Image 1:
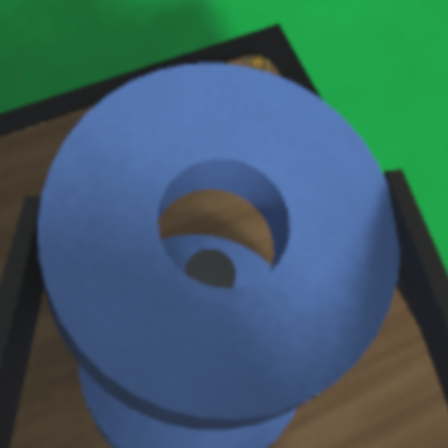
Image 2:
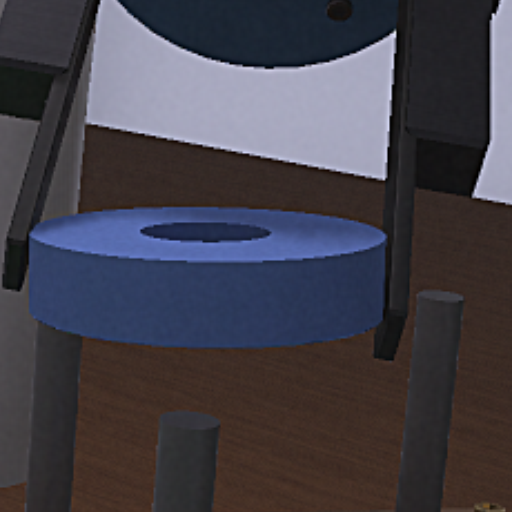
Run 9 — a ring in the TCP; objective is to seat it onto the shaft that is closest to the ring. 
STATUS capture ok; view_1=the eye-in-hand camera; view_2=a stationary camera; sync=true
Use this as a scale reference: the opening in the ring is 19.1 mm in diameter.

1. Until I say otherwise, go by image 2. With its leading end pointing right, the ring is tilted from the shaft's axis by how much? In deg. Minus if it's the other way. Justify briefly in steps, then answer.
Leading end at (203, 311)
10 mm back along its center line: (204, 244)
If it were straight, that would be at (209, 245)
The difference has a component of 4.4 px left
At about 6.87 px/mm, that's 4.4 / 6.87 = 0.6 mm
Its back end leans asin(0.6 / 10) = 3° that way, so its leading end points right
Answer: +3
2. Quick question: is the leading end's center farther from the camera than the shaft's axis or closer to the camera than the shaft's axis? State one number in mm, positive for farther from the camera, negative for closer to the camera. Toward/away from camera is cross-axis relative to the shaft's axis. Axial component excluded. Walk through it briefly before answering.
Image 2: leading end at (203, 311), shaft at (189, 420)
Image 1: leading end at (213, 247), shaft at (210, 273)
Let g be the gap along the axis, d the offset away from image 2's camera, and s the offset to the right in image 2
s ≈ 0.8 mm
In image 2 it looks 16.1 mm out along the axis: 0.96 g + 0.29 d = 16.1
In image 1 it looks 4.0 mm out along the axis: 0.32 g - 0.91 d - 0.26 s = 4.0
Solving: g = 16.4 mm, d = 1.2 mm
Answer: +1.2
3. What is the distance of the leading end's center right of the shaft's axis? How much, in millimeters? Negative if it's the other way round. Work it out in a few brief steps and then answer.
Leading end at (203, 311), shaft at (189, 420)
Gap along the axis ≈ 16.5 mm
Pushed straight on, it lands at (195, 418)
Its miss has a component of 5.1 px right
Scale that way ≈ 6.75 px/mm
Offset = 5.1 / 6.75 = 0.8 mm
Answer: +0.8
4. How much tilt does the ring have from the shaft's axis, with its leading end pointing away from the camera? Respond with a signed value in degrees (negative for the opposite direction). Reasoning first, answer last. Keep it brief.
Leading end at (203, 311)
10 mm back along its center line: (204, 244)
If it were straight, that would be at (209, 245)
The difference has a component of 0.6 px farther from the camera
At about 1.37 px/mm, that's 0.6 / 1.37 = 0.4 mm
Its back end leans asin(0.4 / 10) = 2° that way, so its leading end points closer to the camera
Answer: -2
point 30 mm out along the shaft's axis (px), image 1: (224, 204)
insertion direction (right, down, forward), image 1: [-0.10, 0.54, 0.83]
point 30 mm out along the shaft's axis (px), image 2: (205, 223)
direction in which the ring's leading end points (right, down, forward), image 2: [0.01, 0.99, 0.16]
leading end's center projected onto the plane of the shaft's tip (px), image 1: (206, 281)
